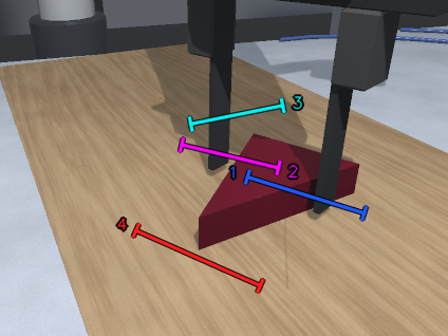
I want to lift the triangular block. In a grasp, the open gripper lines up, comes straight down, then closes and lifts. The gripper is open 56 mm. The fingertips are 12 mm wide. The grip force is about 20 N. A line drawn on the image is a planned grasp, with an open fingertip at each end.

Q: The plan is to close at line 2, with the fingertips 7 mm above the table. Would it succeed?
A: No.
